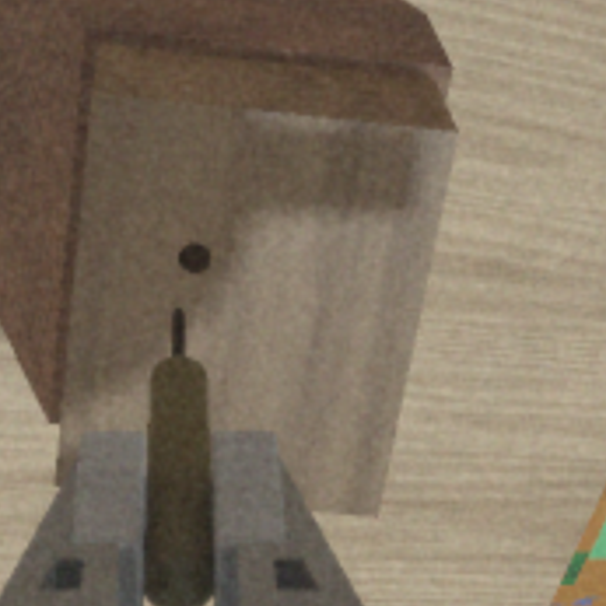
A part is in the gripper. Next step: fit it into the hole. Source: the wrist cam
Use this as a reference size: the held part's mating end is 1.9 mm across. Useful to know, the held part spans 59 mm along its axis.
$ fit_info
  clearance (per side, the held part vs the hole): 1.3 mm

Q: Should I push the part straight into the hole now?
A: No. Move the part 2 mm right and 4 mm to the near side. Then slide it straight in.

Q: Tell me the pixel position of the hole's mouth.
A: (194, 259)

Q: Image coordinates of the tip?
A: (178, 306)

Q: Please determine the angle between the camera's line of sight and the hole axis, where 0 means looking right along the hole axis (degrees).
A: 27°

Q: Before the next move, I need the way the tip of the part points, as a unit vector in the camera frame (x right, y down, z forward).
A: [0.00, -0.42, 0.91]

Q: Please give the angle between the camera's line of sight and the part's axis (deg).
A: 29°

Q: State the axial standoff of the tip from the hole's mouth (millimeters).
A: 6 mm

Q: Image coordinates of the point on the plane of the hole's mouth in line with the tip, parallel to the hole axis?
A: (178, 286)

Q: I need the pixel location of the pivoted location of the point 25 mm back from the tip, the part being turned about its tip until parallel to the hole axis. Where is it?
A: (178, 407)

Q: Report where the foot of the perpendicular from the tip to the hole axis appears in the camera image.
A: (195, 278)
